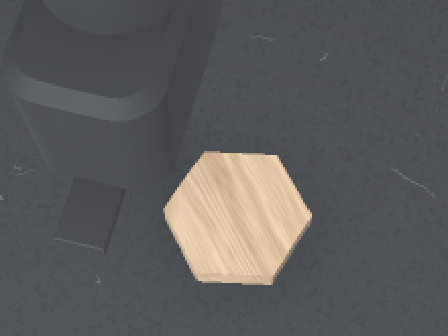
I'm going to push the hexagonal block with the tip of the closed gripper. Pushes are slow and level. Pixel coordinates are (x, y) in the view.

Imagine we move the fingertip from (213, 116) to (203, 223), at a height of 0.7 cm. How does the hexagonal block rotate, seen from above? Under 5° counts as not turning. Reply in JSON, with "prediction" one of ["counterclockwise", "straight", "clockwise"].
{"prediction": "counterclockwise"}

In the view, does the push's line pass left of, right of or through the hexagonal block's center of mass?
Left of it

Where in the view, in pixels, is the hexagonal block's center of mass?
(237, 217)

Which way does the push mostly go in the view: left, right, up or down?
down
